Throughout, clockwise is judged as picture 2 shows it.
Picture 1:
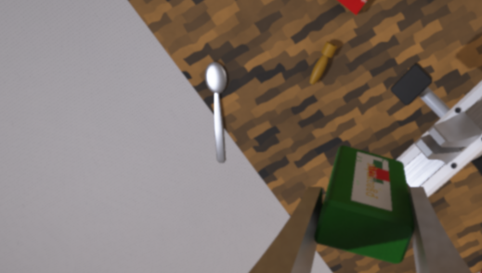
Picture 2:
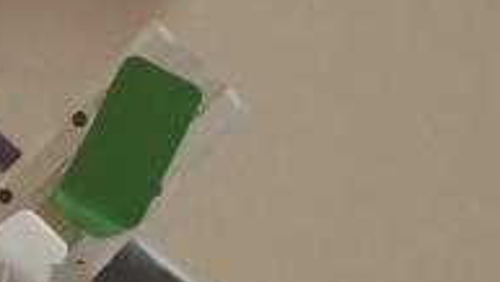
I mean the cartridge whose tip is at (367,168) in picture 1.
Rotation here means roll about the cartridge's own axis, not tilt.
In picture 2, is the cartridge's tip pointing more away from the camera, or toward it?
toward

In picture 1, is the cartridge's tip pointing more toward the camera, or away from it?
away

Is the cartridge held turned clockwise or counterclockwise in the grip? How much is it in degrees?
counterclockwise, 17°
